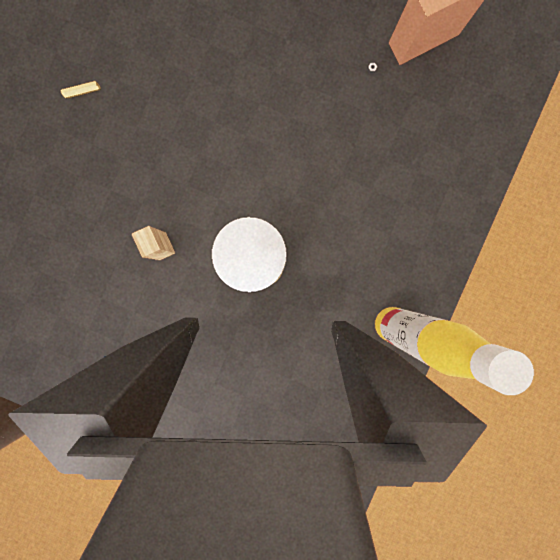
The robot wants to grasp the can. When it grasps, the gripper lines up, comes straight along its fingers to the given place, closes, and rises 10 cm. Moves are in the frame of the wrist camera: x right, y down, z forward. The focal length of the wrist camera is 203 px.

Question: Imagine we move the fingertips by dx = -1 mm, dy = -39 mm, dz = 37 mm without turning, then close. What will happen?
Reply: It's held firmly, and lifts cleanly.

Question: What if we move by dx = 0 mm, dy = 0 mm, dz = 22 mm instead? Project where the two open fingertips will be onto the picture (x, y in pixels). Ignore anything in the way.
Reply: (209, 317) and (325, 320)

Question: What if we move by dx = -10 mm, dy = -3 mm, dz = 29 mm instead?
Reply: (200, 312) and (311, 314)

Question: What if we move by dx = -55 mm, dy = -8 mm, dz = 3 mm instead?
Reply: (123, 310) and (253, 313)

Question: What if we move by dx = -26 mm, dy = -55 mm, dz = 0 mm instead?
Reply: (162, 245) and (295, 248)
